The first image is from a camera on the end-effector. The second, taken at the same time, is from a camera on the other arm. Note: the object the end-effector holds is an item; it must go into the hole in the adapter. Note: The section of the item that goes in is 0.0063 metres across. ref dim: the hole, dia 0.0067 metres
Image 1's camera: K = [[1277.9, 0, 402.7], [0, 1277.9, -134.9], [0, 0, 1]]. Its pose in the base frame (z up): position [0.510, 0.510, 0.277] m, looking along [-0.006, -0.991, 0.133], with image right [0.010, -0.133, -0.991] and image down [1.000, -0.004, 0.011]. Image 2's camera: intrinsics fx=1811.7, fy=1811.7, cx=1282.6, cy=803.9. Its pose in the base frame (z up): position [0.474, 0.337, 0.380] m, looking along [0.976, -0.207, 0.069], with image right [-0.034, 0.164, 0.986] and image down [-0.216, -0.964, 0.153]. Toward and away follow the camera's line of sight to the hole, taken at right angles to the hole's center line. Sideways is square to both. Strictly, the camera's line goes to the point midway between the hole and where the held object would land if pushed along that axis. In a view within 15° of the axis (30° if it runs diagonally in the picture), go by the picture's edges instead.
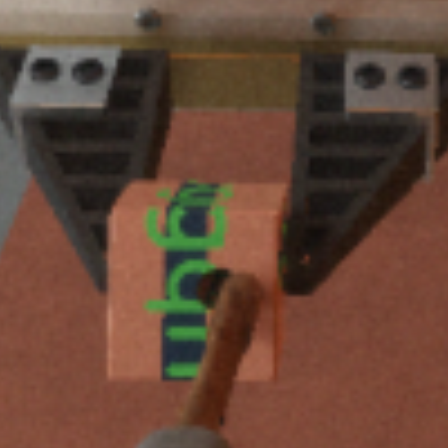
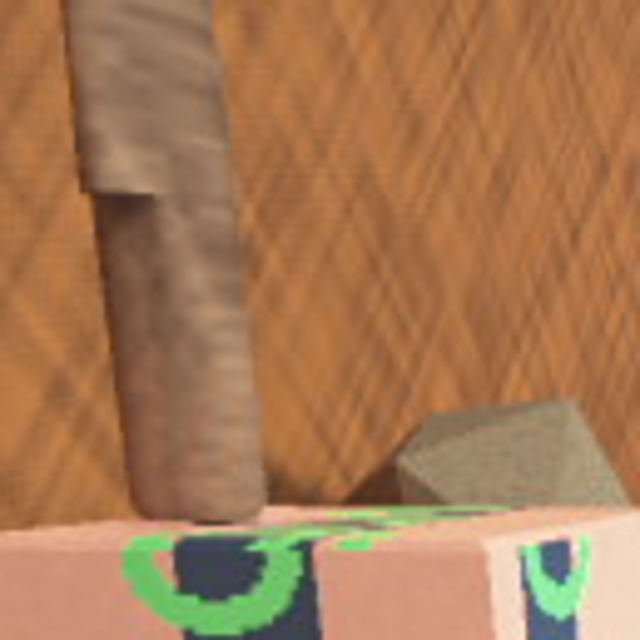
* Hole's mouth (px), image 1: (219, 291)
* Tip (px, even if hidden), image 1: (243, 290)
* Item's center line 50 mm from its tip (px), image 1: (198, 436)
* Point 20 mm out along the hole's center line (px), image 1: (202, 339)
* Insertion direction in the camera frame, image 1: [-0.02, 0.01, 1.00]
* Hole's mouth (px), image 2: (269, 522)
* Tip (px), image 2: (201, 518)
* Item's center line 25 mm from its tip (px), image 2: (141, 17)
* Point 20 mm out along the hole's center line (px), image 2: (224, 126)
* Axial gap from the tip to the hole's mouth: 0.0 cm
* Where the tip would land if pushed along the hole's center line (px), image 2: (202, 521)
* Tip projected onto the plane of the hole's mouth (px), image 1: (243, 290)
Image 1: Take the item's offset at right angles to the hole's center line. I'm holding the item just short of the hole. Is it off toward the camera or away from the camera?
It's off toward the camera.
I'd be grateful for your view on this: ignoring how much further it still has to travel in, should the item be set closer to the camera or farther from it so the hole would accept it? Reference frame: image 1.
farther
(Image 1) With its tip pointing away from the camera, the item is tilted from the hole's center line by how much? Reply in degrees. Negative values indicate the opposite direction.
0
